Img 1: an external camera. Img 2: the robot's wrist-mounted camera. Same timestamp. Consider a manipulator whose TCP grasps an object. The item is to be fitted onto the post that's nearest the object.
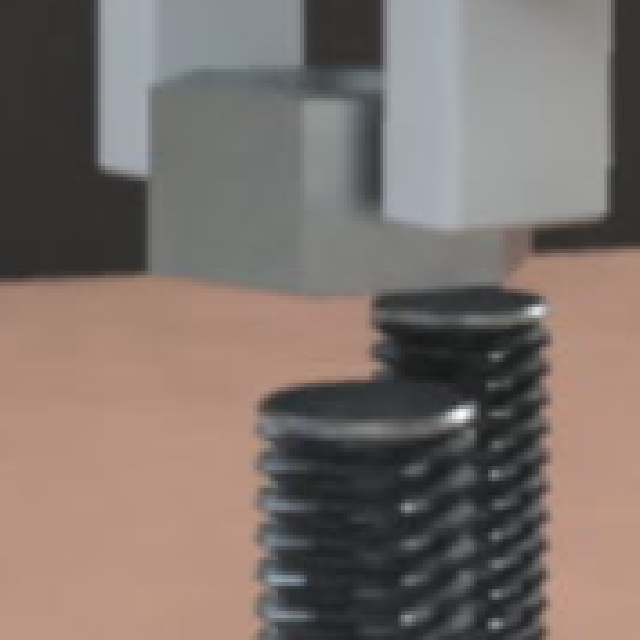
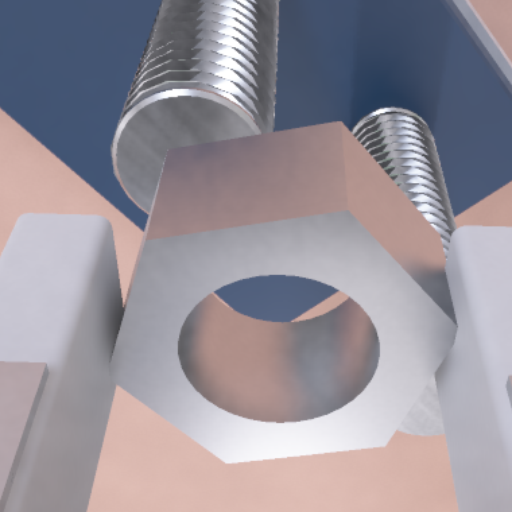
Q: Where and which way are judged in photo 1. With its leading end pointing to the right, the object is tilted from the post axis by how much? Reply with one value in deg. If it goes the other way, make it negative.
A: 0

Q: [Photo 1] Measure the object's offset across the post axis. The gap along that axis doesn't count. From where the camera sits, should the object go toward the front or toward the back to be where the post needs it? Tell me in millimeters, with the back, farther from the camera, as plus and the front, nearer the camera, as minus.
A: -12.7 mm

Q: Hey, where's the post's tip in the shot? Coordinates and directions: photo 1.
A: [366, 400]

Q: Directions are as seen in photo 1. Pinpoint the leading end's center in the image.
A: [345, 265]

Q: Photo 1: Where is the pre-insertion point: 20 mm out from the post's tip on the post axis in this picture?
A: [368, 173]

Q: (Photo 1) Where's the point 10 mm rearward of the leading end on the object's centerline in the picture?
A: [346, 157]

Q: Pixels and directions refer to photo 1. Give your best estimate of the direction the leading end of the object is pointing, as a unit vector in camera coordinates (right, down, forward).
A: [-0.01, 1.00, 0.09]

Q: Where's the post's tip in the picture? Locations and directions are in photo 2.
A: [190, 165]

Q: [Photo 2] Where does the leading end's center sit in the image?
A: [281, 256]

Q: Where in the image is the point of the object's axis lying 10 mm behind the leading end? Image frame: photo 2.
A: [280, 310]

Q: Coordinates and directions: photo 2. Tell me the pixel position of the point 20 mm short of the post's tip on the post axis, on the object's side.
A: [171, 264]

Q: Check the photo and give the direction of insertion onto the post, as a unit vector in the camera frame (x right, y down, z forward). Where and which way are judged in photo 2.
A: [0.01, -0.67, 0.74]

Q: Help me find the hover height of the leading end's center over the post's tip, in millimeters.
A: 9.9 mm

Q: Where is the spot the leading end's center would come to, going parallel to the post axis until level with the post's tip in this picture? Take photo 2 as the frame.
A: [282, 210]

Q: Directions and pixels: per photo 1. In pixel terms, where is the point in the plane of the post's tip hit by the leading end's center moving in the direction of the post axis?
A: [344, 372]

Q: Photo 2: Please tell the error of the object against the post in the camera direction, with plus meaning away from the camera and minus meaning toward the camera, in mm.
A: +4.8 mm
